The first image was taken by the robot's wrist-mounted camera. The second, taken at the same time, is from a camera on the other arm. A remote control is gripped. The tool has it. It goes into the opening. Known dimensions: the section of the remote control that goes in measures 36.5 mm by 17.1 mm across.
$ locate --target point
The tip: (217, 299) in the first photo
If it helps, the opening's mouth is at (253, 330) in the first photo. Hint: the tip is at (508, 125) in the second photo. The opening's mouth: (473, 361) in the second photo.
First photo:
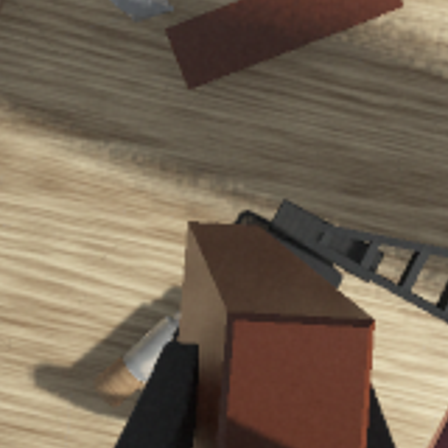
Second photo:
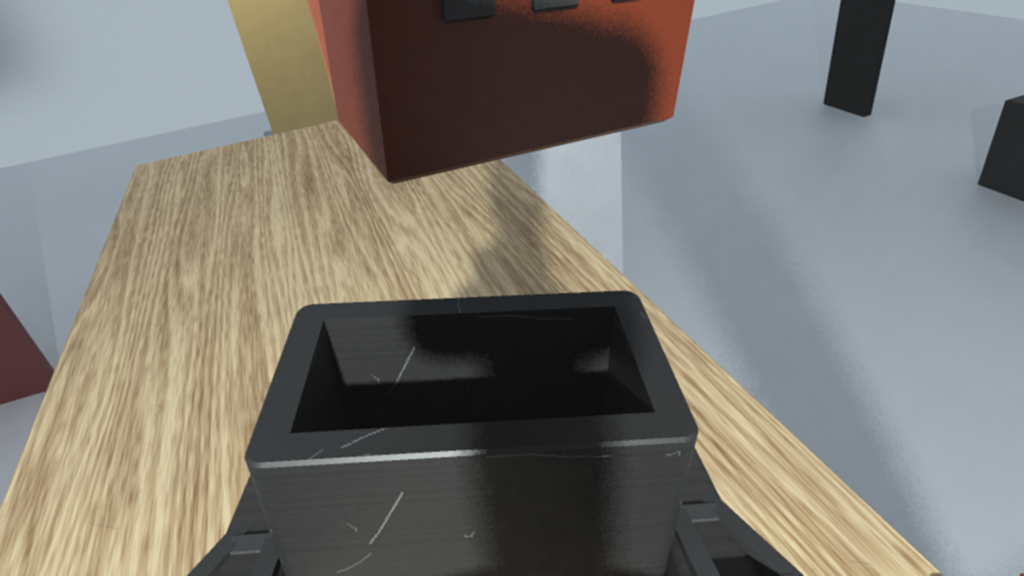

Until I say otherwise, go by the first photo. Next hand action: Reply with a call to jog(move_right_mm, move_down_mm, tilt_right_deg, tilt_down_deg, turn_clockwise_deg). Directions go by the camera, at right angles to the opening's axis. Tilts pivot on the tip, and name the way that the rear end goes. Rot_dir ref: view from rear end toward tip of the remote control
jog(9.4, 11.3, -4, -2, 24)

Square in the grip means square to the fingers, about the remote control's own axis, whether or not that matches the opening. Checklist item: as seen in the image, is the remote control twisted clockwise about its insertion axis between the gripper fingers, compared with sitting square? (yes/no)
Yes

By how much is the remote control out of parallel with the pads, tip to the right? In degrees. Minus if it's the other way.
-6.8
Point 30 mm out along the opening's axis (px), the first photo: (256, 350)
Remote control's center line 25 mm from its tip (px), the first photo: (224, 318)
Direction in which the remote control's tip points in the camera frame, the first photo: [-0.14, 0.03, 0.99]
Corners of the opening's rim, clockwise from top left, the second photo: (323, 319), (614, 306), (655, 412), (290, 433)
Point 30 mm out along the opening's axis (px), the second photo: (463, 125)
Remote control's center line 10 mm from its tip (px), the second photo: (509, 39)
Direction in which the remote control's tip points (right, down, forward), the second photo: [-0.02, 0.79, 0.61]
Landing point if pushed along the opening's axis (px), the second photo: (508, 298)
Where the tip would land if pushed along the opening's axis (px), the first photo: (218, 287)

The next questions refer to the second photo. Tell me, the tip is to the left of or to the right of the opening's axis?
Right

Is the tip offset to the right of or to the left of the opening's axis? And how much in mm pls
5 mm right
